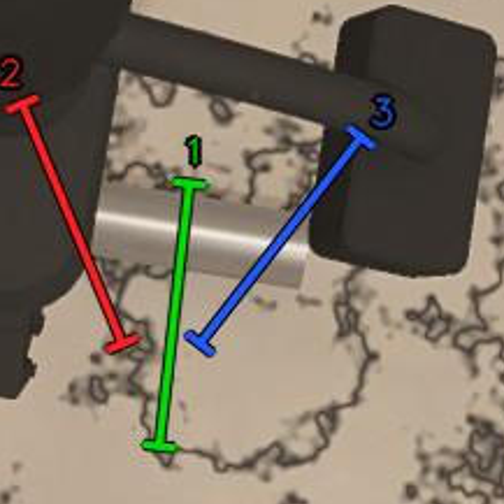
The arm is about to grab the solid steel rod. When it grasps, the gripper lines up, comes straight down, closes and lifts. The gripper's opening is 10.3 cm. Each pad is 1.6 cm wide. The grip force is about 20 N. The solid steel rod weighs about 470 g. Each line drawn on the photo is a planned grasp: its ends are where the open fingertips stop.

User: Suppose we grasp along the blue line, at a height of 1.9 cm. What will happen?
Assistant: It slips out of the fingers as they lift.
